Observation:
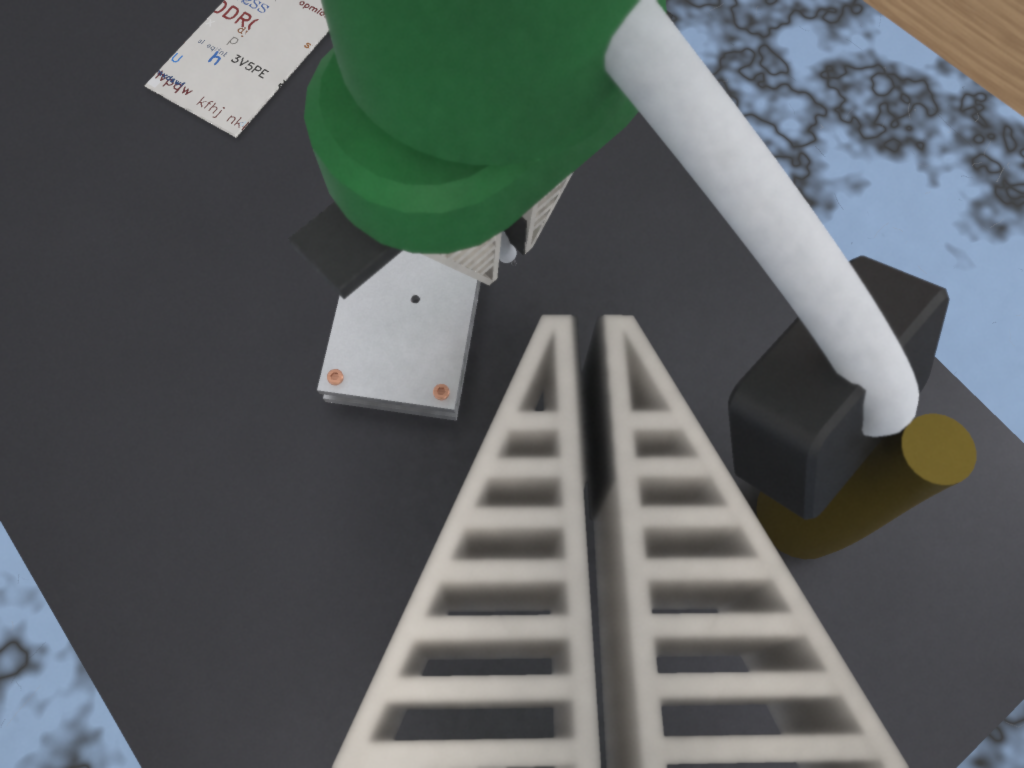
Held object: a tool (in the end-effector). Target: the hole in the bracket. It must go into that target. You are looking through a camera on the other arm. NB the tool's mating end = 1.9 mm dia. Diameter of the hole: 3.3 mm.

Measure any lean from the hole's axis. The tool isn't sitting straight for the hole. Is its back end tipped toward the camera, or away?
Toward
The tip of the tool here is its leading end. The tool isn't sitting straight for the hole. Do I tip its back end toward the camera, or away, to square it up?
Away
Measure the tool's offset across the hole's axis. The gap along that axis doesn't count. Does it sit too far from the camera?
Yes.
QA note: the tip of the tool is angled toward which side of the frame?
Right
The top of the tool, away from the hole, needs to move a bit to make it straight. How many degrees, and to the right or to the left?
14° to the right
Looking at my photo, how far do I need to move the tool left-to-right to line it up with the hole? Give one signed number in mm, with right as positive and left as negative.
-38.2 mm
